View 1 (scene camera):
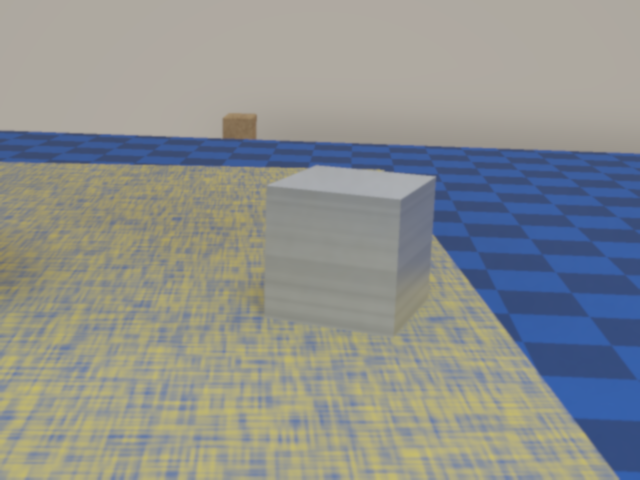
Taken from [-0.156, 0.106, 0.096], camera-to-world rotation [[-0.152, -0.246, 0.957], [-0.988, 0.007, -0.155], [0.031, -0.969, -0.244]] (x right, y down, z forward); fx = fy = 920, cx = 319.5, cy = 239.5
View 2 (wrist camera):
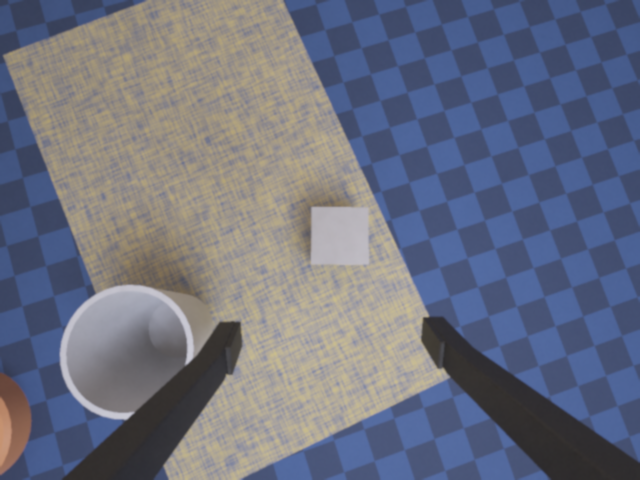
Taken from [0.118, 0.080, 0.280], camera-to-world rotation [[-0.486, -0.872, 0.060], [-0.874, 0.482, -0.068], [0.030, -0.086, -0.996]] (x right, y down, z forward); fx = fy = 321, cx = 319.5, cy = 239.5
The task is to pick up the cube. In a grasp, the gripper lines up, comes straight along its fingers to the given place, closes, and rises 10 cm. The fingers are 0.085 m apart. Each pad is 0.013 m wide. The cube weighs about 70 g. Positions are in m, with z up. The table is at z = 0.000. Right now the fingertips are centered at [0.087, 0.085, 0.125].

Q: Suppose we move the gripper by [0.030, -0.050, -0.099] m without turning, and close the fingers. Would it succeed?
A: Yes.
